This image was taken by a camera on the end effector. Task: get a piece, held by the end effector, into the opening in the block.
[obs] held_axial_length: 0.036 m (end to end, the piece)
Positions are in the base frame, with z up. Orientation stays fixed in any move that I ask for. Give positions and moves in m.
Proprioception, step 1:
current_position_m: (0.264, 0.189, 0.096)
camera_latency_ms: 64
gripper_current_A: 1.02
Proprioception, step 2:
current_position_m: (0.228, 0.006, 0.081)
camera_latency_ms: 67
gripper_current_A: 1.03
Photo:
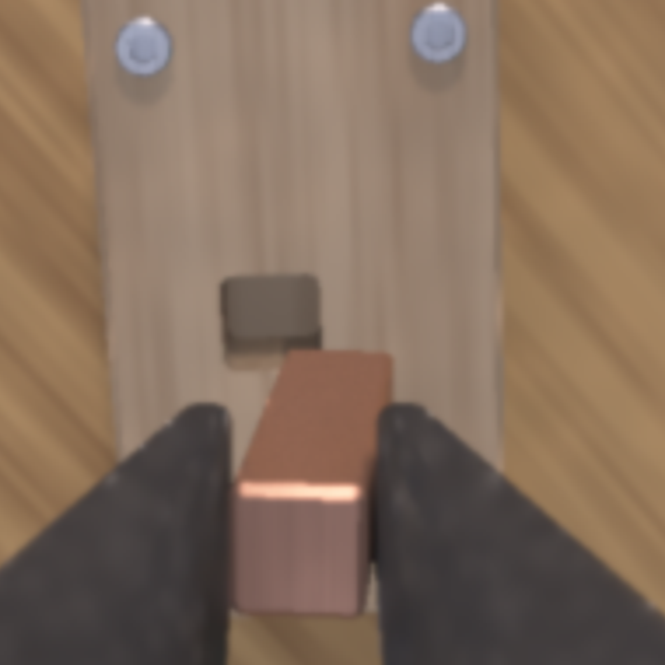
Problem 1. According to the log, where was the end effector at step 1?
(0.264, 0.189, 0.096)
